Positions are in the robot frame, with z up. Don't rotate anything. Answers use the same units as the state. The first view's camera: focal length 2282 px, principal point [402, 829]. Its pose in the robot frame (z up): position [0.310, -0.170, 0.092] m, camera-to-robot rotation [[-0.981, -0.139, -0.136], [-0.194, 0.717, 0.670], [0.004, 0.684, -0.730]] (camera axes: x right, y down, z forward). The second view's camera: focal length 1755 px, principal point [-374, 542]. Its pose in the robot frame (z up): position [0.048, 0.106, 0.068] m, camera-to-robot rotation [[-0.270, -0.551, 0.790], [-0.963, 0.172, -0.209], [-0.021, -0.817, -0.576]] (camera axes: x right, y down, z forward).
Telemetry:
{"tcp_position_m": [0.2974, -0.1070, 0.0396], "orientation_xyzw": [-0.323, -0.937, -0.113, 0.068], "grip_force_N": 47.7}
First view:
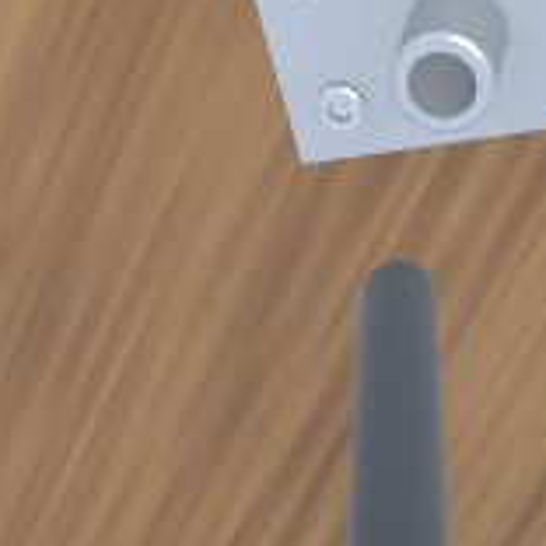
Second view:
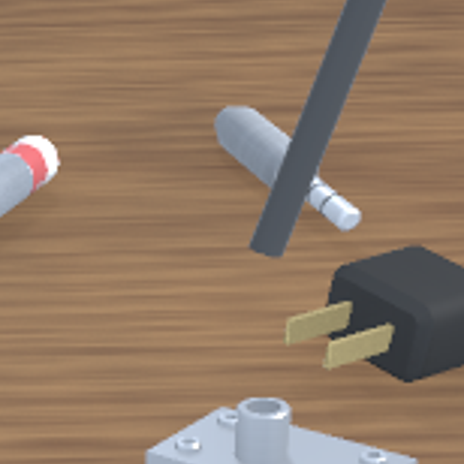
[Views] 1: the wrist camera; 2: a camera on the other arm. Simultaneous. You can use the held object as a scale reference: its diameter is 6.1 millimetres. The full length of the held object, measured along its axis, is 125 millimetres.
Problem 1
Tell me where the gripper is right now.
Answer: [0.2974, -0.1070, 0.0396]

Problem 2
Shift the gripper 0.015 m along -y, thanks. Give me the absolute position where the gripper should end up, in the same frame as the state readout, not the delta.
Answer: [0.2974, -0.1220, 0.0396]
